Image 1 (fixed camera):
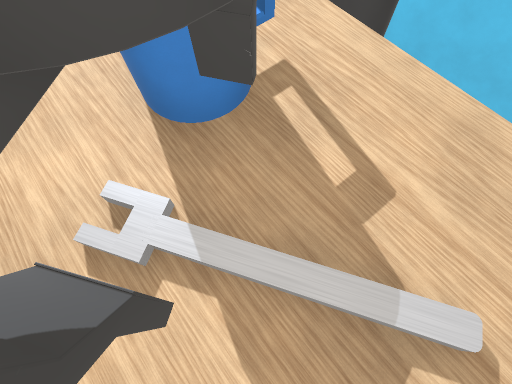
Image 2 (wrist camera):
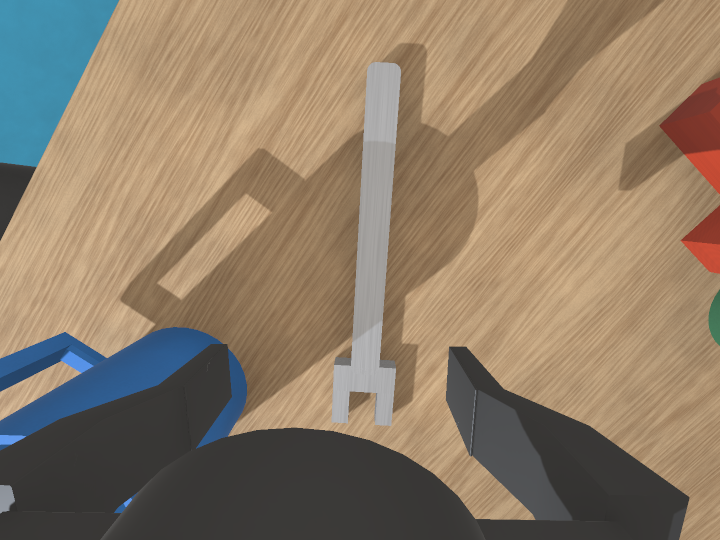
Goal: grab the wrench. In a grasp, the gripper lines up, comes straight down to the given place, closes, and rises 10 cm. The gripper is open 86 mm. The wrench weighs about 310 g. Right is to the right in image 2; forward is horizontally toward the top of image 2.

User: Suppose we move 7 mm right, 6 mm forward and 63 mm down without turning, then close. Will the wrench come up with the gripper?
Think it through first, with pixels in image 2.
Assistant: Open fingertips: (284, 307) and (431, 308)
Their height above the table: 7 mm
Way in: clear.
The fingers overlap it by 3 mm from their tips.
Width at the pads: 18 mm
Once gripped, the pads press on it head-on.
Weight: about 310 g
Center of mass: (370, 278), 17 mm horizontally from the middle of where it's gripped
The pads can hold that.
Answer: Yes

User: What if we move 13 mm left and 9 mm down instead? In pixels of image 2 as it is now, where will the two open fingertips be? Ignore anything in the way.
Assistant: (207, 360) and (409, 362)

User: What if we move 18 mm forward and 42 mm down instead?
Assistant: (261, 297) and (427, 298)
